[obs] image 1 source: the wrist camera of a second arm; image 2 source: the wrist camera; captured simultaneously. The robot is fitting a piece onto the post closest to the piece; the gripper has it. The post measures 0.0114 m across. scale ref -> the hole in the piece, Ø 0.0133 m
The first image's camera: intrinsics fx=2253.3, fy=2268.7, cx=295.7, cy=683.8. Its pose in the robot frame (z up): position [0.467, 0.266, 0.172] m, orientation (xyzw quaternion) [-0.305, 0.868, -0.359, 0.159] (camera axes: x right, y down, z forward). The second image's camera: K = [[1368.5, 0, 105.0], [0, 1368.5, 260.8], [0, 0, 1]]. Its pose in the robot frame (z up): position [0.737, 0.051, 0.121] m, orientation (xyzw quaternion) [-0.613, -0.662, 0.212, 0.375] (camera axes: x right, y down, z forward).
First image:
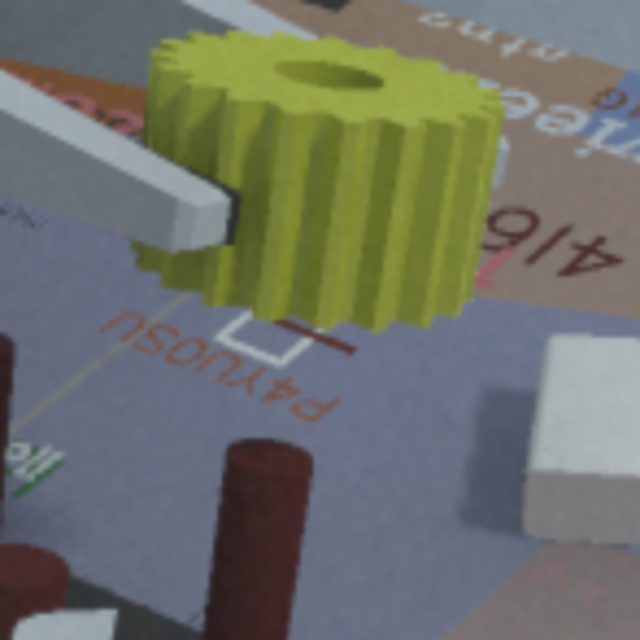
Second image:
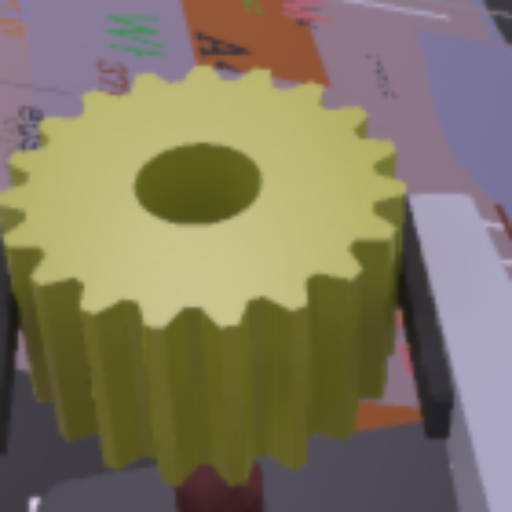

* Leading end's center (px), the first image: (301, 270)
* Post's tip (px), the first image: (270, 455)
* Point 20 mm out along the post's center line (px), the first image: (291, 304)
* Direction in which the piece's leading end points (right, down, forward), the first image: [-0.14, 0.88, 0.46]
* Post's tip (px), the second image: (218, 479)
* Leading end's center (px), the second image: (208, 340)
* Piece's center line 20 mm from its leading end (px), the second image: (199, 209)
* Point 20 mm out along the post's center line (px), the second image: (210, 373)
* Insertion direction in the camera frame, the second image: [0.10, 0.73, 0.68]
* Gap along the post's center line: 0.025 m
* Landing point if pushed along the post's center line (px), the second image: (218, 473)
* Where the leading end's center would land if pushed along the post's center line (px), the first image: (275, 458)
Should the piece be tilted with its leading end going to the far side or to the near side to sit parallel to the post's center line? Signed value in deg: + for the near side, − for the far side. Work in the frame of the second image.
0
